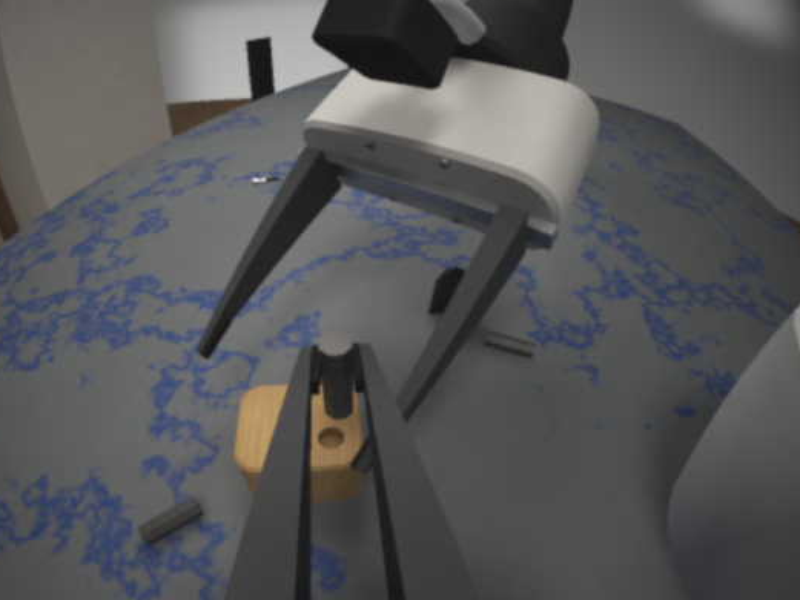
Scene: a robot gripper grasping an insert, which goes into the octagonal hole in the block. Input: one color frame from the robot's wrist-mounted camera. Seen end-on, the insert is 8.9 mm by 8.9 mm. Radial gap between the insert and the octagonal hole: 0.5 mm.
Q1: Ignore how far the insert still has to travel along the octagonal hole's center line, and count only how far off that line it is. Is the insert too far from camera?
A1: No
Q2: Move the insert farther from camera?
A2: Yes
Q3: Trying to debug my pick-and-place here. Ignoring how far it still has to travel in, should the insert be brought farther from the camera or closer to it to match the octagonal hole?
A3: Farther
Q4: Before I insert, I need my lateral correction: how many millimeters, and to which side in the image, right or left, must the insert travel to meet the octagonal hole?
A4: 3 mm, left
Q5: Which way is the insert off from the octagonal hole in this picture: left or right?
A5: right
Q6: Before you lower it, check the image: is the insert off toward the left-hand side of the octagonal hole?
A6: No
